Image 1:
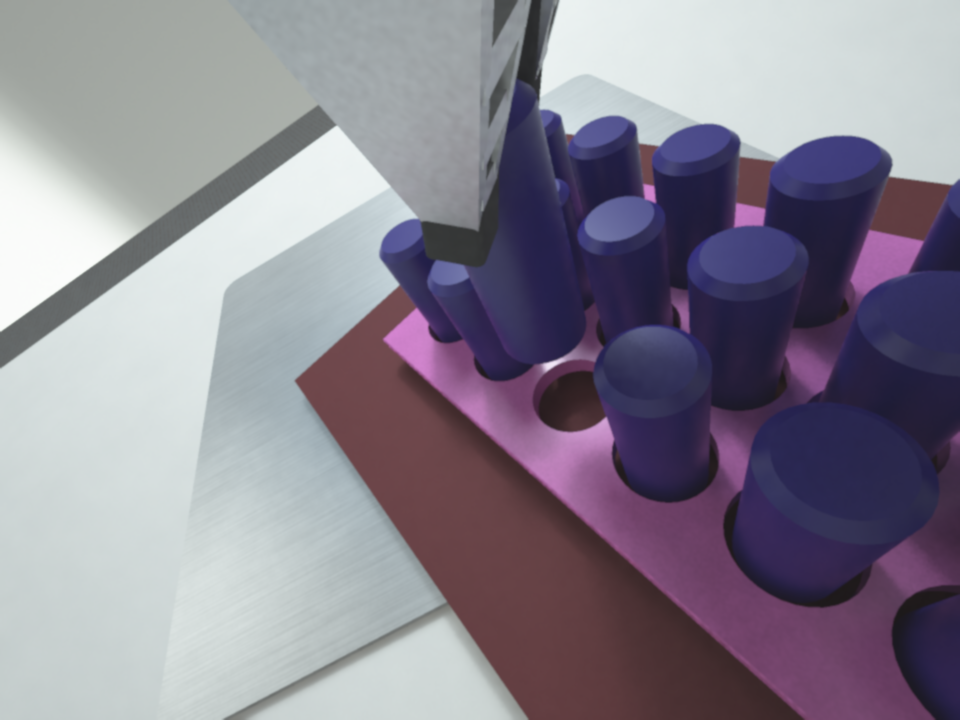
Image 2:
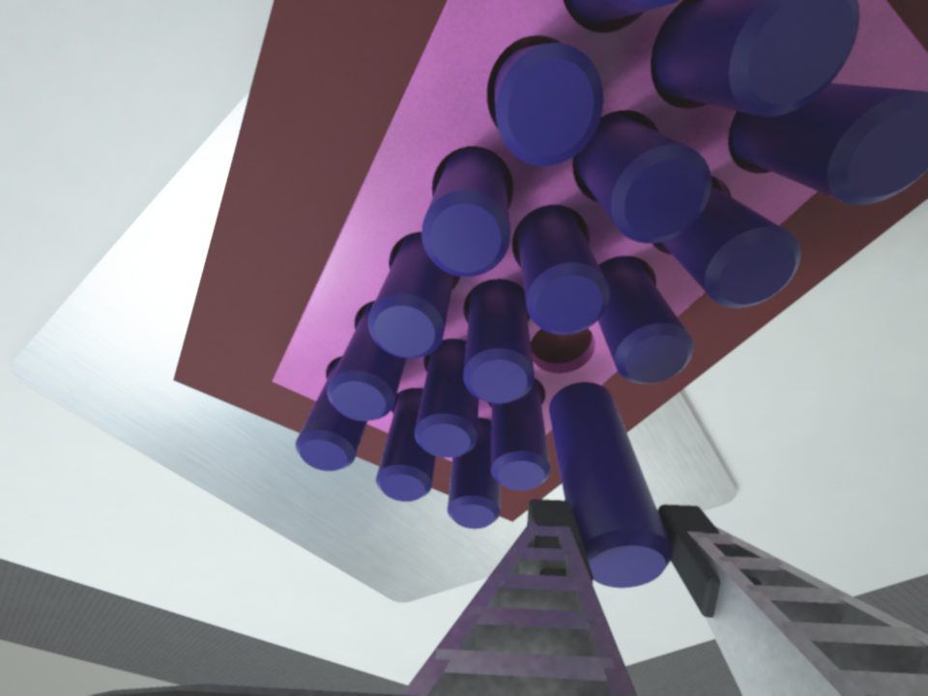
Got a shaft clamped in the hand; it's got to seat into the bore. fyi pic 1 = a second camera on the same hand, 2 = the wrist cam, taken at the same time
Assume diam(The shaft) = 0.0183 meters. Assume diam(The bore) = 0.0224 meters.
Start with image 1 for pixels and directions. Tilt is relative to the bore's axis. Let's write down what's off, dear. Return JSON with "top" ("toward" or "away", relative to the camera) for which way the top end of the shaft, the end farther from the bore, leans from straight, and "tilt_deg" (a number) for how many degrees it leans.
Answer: {"top": "toward", "tilt_deg": 2}

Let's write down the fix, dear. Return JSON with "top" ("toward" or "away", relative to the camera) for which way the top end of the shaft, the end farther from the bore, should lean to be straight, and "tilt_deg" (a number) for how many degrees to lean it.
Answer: {"top": "away", "tilt_deg": 2}

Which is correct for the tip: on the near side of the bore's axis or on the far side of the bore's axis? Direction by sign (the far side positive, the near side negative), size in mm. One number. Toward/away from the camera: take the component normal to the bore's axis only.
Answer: -1

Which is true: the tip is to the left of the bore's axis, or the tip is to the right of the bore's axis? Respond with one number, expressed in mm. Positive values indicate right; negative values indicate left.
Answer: -1

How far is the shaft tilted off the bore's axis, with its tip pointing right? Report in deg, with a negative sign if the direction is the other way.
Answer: -3

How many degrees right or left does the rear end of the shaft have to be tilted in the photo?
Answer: 3° left.
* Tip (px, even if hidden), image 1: [544, 334]
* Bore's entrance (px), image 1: [573, 393]
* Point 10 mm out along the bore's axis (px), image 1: [564, 373]
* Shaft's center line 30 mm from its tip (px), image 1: [504, 220]
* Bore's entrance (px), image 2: [562, 348]
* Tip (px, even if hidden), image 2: [580, 403]
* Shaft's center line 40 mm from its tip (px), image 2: [614, 527]
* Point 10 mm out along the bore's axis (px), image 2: [566, 365]
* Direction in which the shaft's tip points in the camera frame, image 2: [0.04, -0.54, 0.84]
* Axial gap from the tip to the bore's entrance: 28 mm
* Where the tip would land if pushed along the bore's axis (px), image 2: [566, 347]
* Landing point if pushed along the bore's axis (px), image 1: [572, 398]
